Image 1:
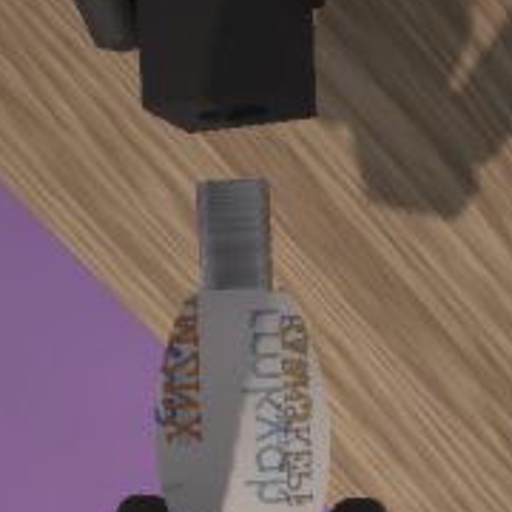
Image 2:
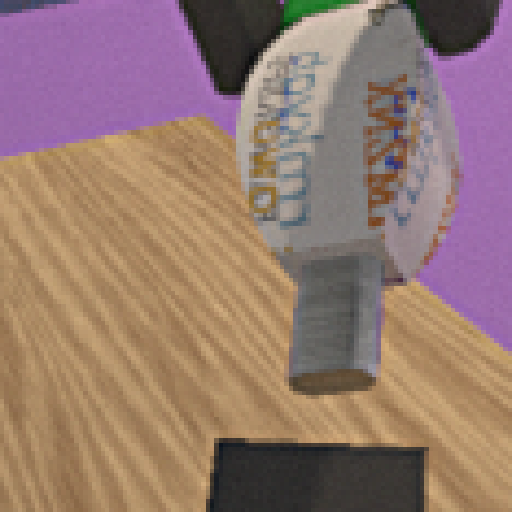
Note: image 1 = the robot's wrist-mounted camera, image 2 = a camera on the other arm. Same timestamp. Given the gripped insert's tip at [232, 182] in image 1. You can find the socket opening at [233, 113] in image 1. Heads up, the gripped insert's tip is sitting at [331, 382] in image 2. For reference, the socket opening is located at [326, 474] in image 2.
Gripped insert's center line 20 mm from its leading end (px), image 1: [239, 330]
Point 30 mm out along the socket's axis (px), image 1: [242, 333]
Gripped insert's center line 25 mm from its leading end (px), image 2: [347, 195]
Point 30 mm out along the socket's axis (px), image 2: [346, 234]
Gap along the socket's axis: 10 mm
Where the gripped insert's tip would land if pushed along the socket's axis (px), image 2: [324, 467]
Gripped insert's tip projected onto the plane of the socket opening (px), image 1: [229, 110]
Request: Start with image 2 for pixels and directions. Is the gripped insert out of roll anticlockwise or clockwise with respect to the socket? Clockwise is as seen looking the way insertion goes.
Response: Clockwise
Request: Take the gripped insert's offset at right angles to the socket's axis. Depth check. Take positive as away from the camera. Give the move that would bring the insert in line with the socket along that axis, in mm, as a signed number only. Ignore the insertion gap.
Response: +2
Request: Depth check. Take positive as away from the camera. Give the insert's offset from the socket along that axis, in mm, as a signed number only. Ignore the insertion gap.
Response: -2
